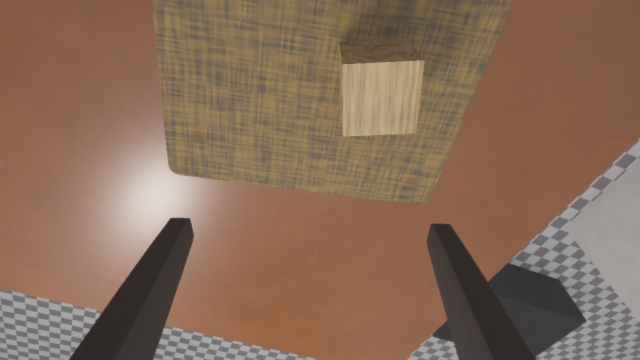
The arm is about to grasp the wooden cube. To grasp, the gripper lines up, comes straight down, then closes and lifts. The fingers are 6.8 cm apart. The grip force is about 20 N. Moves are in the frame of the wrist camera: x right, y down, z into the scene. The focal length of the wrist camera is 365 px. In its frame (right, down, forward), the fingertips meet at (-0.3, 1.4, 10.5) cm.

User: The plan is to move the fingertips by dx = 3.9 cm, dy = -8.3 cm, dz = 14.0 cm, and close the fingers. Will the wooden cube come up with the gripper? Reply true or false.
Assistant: true

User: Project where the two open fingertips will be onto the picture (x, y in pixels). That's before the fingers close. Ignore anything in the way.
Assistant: (323, 76) and (424, 79)

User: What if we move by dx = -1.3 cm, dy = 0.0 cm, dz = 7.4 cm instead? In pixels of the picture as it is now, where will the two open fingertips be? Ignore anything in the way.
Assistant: (217, 207) and (356, 210)

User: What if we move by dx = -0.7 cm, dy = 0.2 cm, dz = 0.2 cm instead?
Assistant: (169, 232) and (402, 237)
